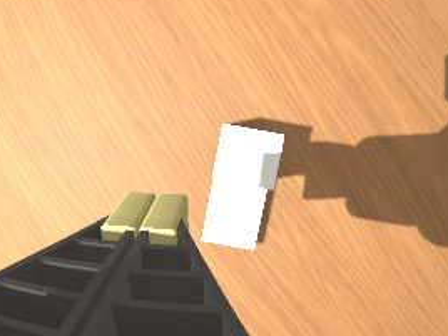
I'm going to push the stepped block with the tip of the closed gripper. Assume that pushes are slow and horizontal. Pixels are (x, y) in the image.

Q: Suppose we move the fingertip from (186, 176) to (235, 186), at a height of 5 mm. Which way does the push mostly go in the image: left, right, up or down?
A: right

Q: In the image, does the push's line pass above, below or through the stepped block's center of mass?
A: Below it

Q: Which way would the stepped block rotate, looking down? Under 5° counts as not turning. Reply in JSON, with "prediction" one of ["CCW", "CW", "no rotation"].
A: {"prediction": "CCW"}
